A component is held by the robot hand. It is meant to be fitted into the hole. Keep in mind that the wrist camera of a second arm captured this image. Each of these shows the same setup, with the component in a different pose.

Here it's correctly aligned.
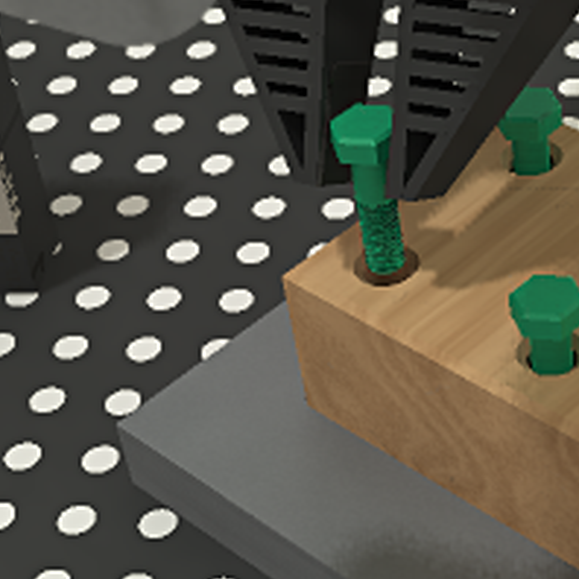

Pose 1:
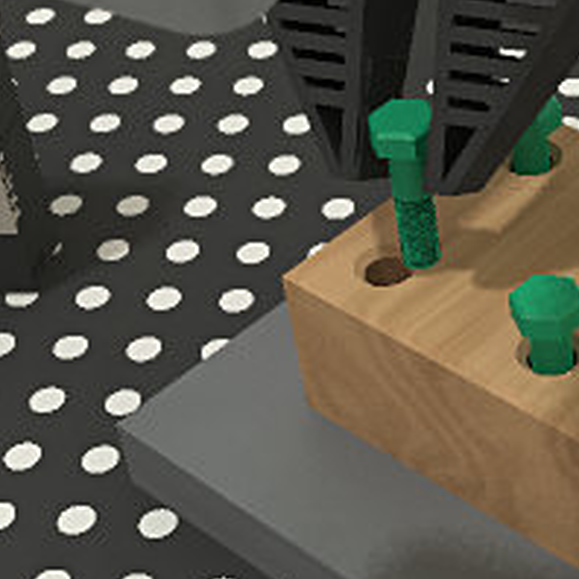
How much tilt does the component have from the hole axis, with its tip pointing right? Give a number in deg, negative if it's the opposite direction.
0

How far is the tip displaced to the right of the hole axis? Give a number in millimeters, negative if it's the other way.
5

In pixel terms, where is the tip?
(421, 257)

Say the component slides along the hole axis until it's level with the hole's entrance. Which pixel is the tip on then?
(422, 265)

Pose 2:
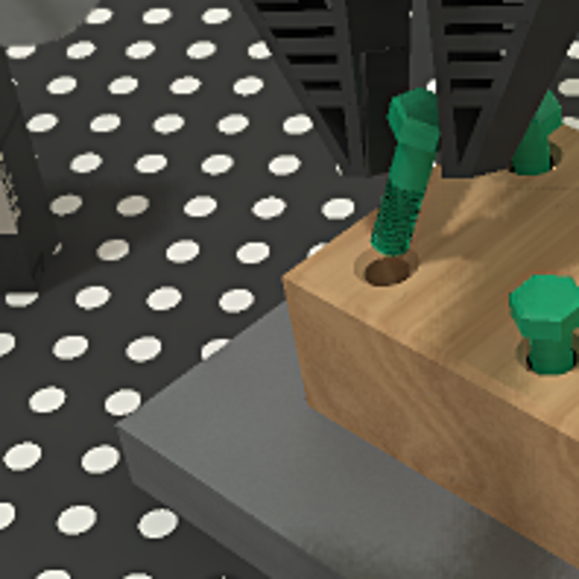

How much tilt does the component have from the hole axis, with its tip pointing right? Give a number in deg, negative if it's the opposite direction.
-19

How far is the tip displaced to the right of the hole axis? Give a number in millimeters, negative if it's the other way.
1

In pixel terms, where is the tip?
(389, 244)

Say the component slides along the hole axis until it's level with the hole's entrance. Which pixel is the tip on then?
(391, 258)

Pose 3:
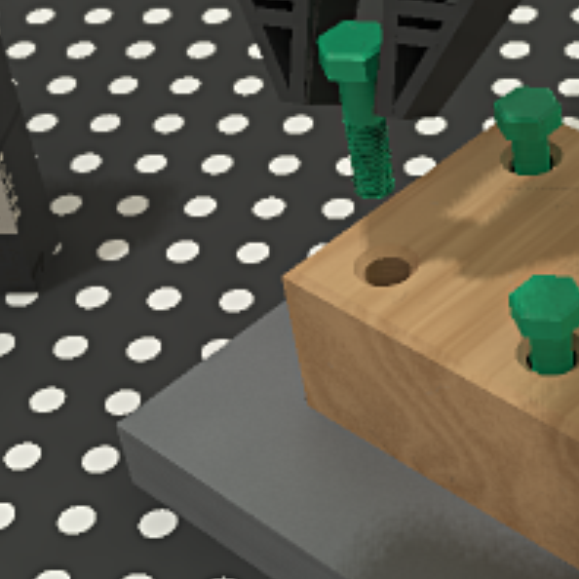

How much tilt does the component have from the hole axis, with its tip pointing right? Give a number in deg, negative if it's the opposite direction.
0

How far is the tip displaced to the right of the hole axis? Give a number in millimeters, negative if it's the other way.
0

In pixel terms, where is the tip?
(374, 188)

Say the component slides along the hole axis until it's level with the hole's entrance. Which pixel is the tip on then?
(386, 264)
